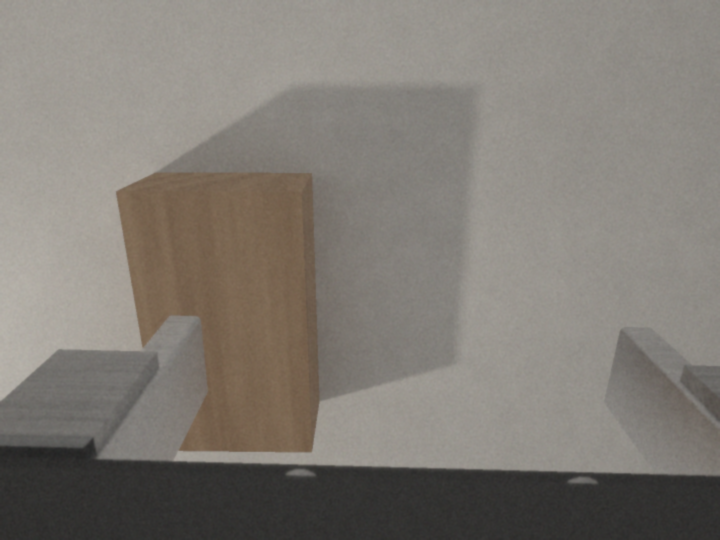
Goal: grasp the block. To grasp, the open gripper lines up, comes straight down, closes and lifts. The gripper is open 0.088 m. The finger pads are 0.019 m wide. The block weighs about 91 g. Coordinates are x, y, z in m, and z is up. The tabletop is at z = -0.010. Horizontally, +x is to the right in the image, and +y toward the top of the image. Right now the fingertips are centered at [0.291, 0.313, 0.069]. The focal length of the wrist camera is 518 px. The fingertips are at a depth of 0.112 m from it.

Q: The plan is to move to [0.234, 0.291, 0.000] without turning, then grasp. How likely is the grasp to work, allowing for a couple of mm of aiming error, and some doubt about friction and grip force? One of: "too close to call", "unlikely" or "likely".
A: likely

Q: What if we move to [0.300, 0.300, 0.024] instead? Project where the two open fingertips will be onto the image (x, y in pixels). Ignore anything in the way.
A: [284, 317] and [570, 324]

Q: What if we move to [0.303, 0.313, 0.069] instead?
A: [262, 356] and [668, 366]
